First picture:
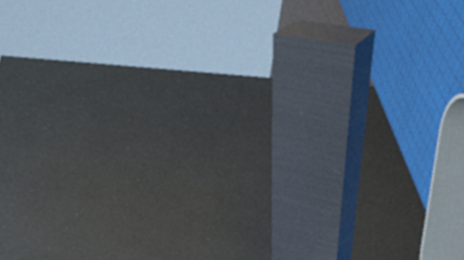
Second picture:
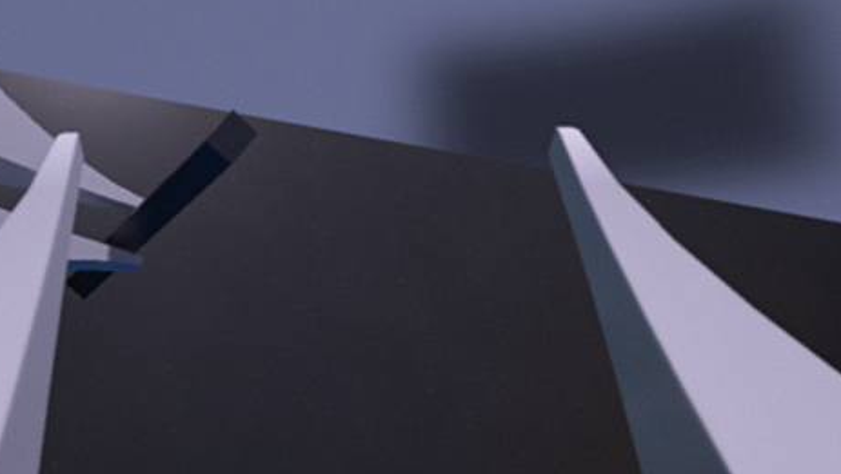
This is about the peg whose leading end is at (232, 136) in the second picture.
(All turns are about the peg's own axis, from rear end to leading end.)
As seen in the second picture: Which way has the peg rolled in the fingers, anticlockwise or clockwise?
clockwise
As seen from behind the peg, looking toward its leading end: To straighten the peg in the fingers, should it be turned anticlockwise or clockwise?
clockwise
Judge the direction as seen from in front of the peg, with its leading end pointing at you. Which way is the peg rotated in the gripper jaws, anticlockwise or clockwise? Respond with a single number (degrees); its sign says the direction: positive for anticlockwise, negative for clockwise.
-28
